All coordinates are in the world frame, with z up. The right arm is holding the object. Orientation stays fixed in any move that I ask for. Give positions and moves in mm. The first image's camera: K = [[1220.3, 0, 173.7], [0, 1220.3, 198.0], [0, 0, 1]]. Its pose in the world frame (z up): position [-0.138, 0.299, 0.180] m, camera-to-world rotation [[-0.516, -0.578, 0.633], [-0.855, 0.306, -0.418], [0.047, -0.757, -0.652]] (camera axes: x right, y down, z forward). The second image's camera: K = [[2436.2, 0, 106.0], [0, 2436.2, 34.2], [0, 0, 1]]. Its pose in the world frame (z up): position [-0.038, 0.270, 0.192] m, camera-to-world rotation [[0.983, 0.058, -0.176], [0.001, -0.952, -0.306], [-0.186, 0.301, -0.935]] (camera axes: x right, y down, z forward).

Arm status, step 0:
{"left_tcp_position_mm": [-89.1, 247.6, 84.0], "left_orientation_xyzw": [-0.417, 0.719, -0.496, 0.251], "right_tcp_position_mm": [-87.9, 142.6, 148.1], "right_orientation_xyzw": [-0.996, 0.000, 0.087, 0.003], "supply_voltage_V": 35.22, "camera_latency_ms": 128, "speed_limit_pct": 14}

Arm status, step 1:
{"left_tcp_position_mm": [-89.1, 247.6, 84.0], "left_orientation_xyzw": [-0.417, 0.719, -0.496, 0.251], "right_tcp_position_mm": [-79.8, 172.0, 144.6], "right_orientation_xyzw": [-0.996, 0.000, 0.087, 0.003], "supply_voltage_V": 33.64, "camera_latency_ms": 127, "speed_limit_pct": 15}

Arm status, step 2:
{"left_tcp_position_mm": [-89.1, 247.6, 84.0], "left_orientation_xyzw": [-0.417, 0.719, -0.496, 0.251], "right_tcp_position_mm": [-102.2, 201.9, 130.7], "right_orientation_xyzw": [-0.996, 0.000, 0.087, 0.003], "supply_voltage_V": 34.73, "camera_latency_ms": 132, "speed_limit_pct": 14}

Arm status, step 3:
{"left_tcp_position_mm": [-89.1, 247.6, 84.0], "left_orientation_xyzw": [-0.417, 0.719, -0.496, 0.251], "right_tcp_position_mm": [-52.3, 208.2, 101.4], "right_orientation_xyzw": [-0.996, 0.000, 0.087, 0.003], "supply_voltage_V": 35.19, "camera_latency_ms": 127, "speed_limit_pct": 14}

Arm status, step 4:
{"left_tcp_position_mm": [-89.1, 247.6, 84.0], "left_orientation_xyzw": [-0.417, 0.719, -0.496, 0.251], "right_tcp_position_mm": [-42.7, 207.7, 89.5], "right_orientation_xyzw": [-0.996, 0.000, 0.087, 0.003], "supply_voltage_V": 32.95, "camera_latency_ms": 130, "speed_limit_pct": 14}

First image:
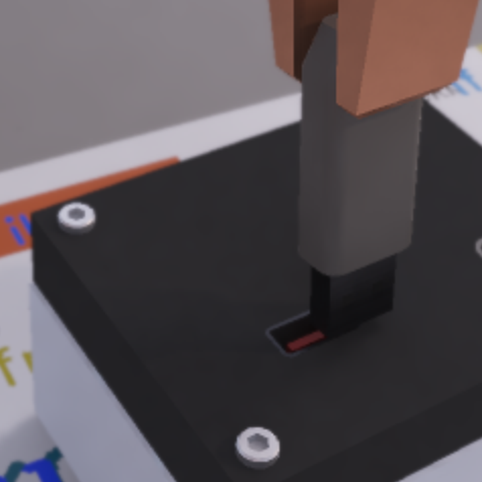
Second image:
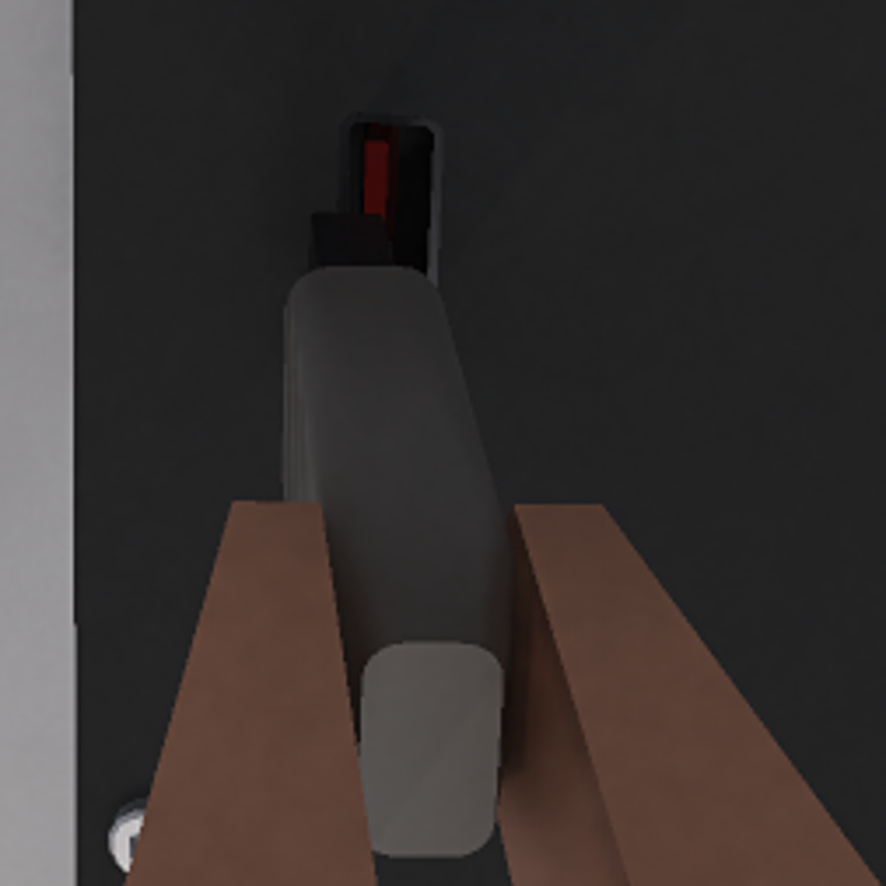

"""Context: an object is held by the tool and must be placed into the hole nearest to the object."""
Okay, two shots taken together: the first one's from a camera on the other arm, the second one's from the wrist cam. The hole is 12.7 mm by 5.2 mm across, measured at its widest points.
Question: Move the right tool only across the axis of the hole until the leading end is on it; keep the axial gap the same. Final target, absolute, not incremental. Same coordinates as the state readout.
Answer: [-40.3, 212.4, 89.5]
